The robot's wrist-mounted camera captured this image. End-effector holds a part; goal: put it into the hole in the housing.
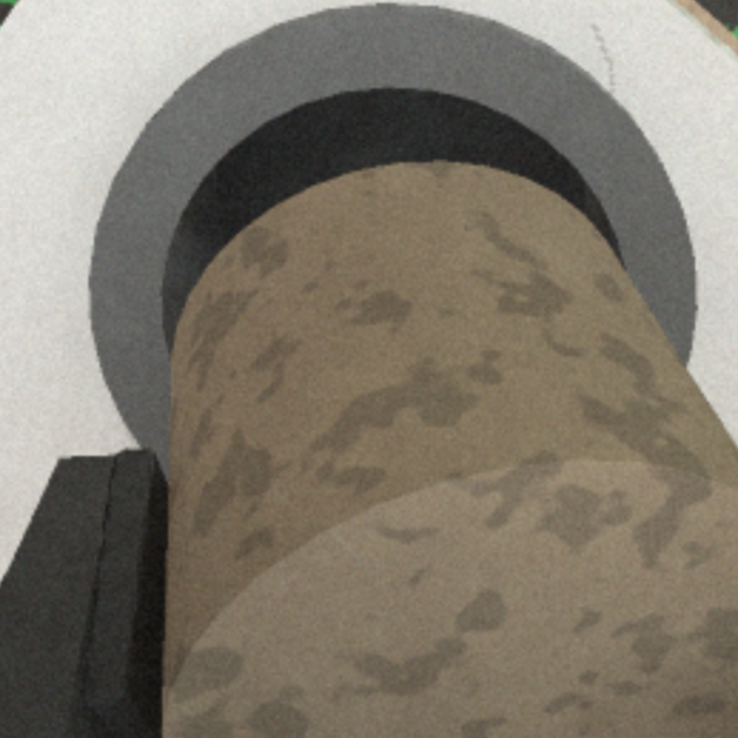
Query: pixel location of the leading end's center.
[407, 359]
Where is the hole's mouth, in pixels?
[397, 318]
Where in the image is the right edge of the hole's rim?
[627, 325]
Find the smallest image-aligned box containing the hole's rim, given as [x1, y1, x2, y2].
[162, 87, 627, 519]
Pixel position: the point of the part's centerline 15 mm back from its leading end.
[456, 528]
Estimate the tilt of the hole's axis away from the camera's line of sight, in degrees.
22
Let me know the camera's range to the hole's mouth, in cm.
9.1 cm
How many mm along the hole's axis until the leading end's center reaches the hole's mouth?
5.0 mm
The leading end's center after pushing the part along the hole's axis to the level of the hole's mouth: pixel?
[408, 329]
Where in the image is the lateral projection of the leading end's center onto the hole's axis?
[396, 348]
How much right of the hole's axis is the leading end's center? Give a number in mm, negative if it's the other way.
0.7
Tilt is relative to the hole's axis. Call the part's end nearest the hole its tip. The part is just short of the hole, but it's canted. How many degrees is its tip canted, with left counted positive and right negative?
+11°
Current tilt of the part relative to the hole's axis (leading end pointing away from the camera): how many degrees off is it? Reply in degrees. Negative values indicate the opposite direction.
-16
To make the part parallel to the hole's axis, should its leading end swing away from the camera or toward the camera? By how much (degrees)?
16 degrees away
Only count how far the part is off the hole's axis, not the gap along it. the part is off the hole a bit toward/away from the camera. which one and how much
away, 0.8 mm
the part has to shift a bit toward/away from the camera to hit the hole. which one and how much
toward, 0.8 mm
